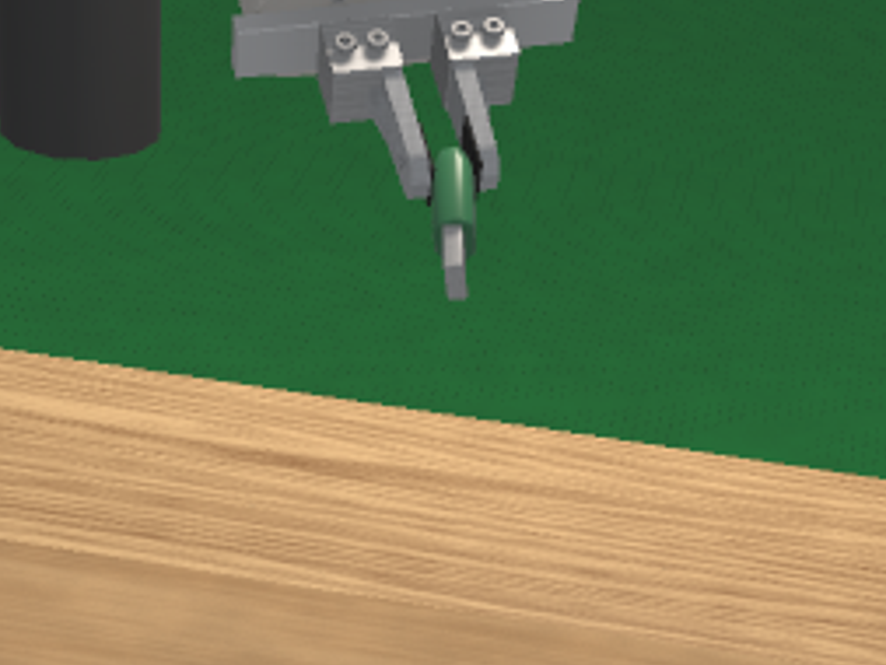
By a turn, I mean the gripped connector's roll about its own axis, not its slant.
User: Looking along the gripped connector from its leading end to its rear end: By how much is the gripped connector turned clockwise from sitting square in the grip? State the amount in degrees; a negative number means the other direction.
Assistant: -10
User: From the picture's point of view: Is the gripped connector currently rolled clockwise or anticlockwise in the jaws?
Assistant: Anticlockwise
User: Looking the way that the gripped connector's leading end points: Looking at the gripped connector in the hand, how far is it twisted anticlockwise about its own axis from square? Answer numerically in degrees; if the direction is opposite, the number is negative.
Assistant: -10
